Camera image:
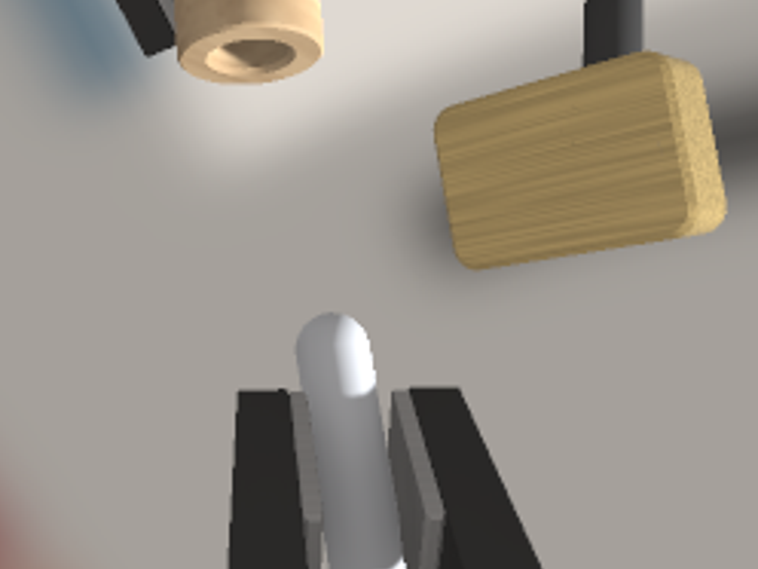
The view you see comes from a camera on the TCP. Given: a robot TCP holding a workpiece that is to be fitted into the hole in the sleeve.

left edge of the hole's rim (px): (212, 61)
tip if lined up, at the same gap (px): (269, 310)
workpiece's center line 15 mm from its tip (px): (347, 444)
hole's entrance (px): (251, 58)

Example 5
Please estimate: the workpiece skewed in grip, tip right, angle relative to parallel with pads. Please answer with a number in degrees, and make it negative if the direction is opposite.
-7.2
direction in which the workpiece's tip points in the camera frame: [-0.14, -0.96, 0.24]

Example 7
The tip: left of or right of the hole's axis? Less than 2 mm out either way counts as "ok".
right

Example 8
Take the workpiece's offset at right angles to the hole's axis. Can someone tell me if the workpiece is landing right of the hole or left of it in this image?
It's landing right of it.
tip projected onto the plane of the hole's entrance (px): (305, 74)
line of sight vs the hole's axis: 66.9°

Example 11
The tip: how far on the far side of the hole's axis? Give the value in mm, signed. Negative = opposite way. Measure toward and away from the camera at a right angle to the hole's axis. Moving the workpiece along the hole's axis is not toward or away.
7

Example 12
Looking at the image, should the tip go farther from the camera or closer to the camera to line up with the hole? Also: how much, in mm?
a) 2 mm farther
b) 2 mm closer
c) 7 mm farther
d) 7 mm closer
d
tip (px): (326, 314)

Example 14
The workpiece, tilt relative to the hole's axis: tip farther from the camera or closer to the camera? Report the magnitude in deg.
1.3° farther
